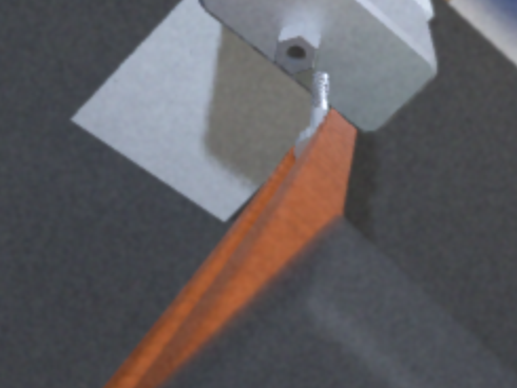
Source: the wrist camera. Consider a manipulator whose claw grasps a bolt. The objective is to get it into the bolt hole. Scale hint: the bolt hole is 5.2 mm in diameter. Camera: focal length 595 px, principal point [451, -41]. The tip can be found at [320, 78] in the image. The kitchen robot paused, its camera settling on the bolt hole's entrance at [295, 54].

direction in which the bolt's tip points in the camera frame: [-0.19, -0.34, 0.92]
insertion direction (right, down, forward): [-0.12, -0.27, 0.96]
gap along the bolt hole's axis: 0.0023 m
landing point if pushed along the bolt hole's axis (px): [321, 74]
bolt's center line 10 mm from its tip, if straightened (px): [316, 97]

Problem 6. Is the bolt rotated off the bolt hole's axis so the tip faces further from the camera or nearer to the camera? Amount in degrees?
3° nearer

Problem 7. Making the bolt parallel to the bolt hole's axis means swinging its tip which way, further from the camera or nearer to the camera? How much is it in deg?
3° further

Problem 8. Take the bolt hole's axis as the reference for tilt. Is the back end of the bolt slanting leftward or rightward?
It slants rightward.

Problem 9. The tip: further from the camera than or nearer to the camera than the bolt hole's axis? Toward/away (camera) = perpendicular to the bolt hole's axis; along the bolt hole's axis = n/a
further

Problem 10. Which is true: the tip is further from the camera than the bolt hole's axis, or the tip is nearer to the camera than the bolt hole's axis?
further
